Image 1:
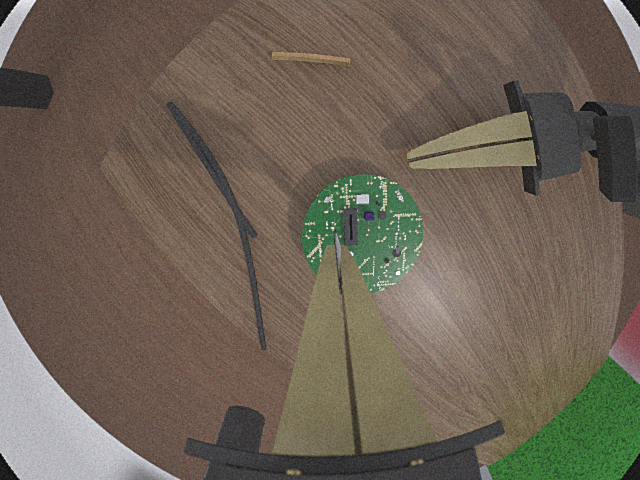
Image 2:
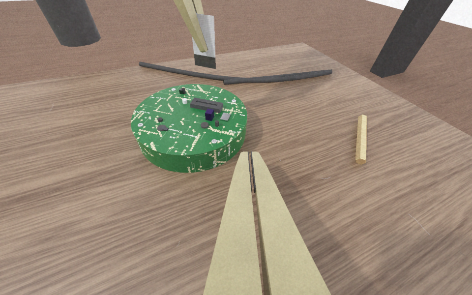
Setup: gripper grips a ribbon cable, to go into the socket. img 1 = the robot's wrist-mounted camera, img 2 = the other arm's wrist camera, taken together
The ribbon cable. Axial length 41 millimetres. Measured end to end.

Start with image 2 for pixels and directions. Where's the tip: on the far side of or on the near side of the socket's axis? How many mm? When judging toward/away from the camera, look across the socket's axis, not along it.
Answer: 15 mm to the far side
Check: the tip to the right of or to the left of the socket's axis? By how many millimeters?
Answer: 2 mm right
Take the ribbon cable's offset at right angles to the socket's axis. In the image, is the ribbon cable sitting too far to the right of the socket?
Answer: Yes
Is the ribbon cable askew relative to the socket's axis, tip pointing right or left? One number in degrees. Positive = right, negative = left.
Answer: 0
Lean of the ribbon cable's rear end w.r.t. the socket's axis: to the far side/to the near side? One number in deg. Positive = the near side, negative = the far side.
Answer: 0
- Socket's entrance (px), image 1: (351, 227)
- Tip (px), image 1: (334, 243)
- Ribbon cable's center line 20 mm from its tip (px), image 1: (336, 253)
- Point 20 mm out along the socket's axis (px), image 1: (354, 233)
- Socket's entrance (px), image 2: (206, 102)
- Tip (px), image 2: (205, 66)
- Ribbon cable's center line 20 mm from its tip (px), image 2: (203, 43)
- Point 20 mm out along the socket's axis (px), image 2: (204, 83)
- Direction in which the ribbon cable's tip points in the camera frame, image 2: [-0.04, 0.68, 0.73]
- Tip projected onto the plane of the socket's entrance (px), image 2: (207, 94)
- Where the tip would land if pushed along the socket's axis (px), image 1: (332, 234)
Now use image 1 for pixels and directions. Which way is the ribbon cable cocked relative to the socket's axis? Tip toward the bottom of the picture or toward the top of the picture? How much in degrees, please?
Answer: 0°
